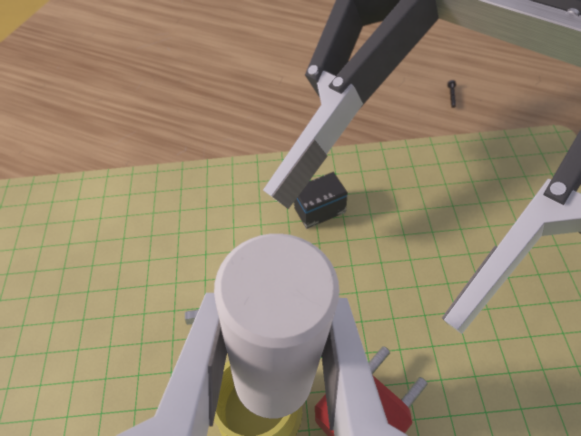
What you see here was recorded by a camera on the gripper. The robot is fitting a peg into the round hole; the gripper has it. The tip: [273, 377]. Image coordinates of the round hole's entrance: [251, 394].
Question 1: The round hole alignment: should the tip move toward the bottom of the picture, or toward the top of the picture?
Down
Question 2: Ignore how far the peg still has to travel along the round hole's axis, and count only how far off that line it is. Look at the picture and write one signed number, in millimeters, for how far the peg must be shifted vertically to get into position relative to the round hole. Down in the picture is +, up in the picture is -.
+0.9 mm
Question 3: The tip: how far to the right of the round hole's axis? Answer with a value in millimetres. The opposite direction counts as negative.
9.9
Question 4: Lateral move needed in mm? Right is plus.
-9.9 mm
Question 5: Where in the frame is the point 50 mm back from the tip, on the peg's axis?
[275, 325]
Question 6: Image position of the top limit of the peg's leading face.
[274, 344]
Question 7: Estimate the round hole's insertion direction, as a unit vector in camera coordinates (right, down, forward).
[0.05, 0.54, 0.84]
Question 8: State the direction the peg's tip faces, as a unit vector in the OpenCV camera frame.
[-0.04, 0.55, 0.84]
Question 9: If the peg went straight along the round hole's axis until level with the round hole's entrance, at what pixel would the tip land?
[277, 391]
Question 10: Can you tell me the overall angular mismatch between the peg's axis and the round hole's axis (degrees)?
5°
